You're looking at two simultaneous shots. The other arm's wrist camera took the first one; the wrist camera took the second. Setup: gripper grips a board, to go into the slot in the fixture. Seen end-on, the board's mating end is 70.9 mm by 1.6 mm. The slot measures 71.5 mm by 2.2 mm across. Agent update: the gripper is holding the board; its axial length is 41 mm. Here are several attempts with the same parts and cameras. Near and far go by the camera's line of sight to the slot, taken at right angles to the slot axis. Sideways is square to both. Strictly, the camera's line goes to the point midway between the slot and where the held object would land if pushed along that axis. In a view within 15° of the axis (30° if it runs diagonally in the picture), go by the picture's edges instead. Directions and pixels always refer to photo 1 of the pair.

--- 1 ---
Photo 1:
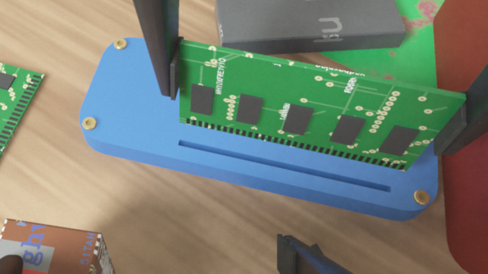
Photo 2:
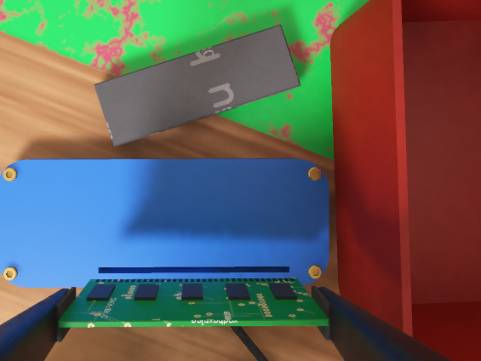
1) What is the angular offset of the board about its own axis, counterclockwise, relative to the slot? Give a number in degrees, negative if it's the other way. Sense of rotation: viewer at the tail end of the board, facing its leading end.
0.0
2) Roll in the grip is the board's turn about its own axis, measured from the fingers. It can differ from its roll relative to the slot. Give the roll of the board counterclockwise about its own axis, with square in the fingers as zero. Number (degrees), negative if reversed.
0.0
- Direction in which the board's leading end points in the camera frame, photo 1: [0.01, 0.56, 0.83]
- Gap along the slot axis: 15.2 mm

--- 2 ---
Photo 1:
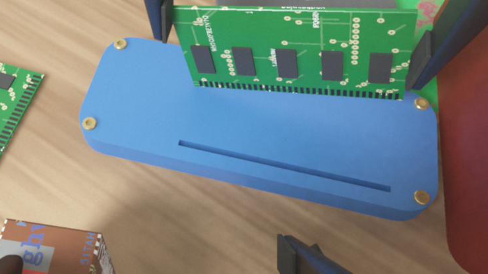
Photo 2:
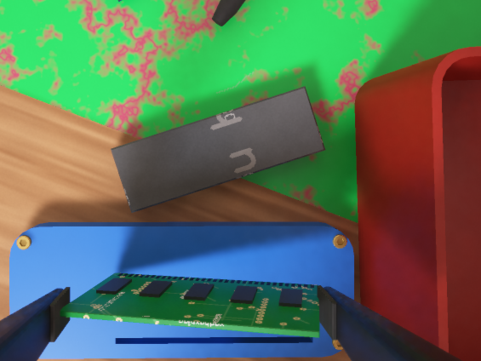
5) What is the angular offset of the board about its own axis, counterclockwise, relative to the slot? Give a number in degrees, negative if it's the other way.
0.1
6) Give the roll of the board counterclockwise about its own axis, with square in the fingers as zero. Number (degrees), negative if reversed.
0.0
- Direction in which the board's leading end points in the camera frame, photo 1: [0.23, 0.59, 0.77]
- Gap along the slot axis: 9.2 mm

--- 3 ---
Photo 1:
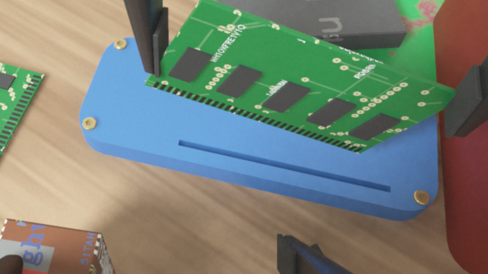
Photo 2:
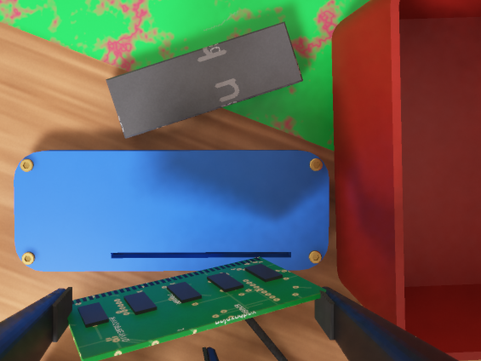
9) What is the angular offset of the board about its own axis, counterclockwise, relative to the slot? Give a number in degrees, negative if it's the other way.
6.1
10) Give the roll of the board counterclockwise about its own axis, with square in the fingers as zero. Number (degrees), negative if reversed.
6.1
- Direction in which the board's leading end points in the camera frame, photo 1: [-0.34, 0.44, 0.83]
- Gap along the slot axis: 28.2 mm

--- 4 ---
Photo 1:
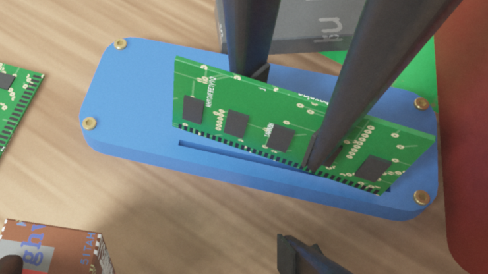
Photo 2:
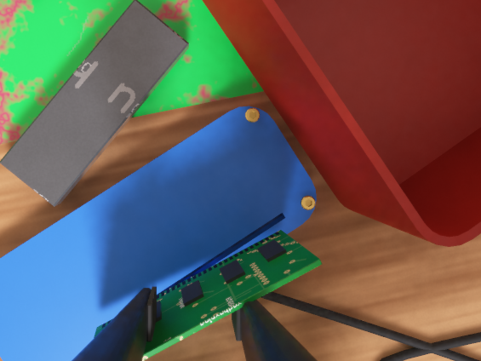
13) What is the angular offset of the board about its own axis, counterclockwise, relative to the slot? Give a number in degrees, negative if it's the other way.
-5.9
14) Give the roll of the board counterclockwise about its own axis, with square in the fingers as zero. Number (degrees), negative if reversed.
26.7
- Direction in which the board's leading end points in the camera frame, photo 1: [-0.02, 0.52, 0.85]
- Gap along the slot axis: 3.9 mm
